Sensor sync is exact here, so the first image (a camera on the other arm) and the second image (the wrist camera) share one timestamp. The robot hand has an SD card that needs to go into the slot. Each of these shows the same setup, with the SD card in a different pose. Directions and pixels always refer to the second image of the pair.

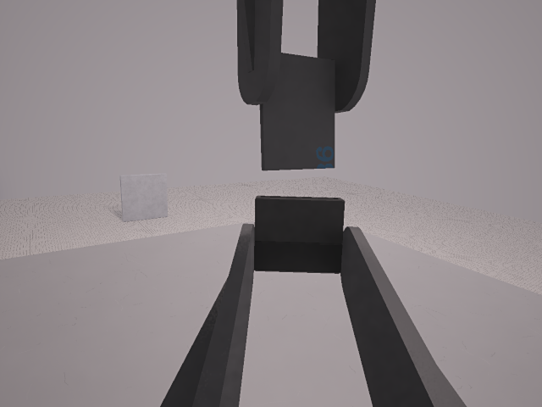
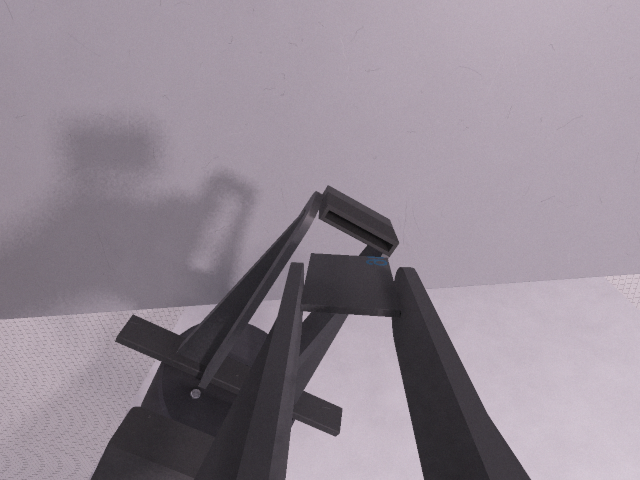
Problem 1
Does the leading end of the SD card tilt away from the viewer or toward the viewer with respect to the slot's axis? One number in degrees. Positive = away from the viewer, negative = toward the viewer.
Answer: 3
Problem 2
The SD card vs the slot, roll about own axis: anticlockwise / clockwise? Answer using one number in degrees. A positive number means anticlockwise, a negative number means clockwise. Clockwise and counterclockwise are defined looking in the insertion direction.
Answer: 27
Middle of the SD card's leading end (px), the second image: [348, 258]
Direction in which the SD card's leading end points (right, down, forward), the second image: [0.06, -0.35, 0.93]

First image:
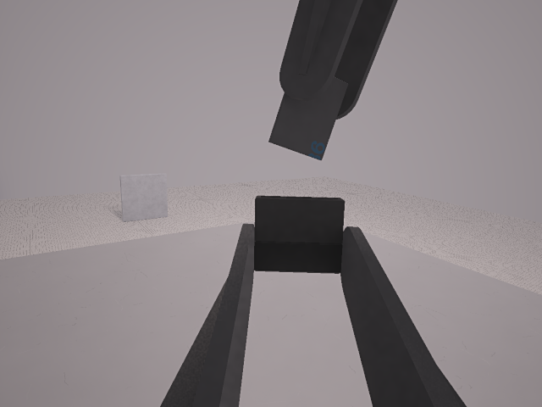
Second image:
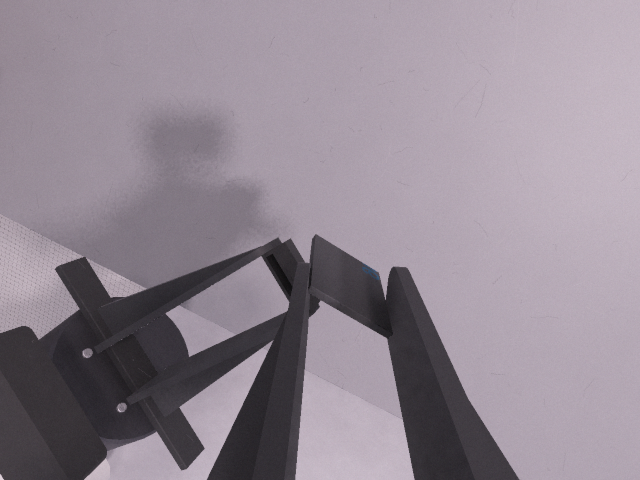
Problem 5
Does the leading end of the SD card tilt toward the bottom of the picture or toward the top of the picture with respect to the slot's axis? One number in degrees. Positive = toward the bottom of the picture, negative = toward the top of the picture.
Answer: -14
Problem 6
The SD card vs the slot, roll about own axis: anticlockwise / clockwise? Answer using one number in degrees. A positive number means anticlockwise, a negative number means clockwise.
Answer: 24
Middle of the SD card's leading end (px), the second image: [345, 255]
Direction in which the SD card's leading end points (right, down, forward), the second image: [0.03, -0.39, 0.92]

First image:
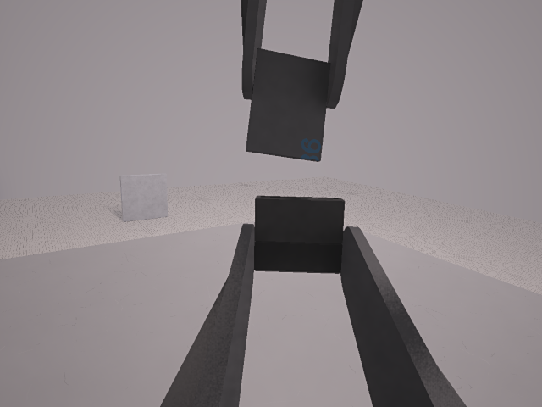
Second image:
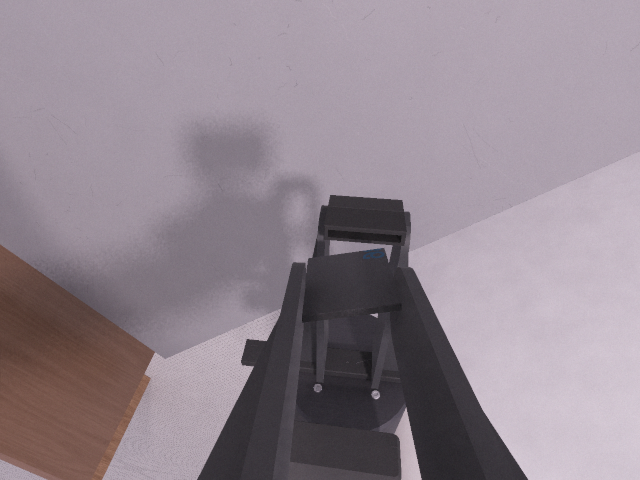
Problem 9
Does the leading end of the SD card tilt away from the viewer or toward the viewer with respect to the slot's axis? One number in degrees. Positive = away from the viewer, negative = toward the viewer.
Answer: 10
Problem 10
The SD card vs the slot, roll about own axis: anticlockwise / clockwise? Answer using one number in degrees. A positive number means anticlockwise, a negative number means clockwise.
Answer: 12
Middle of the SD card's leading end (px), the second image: [346, 255]
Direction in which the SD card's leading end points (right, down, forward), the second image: [0.03, -0.39, 0.92]
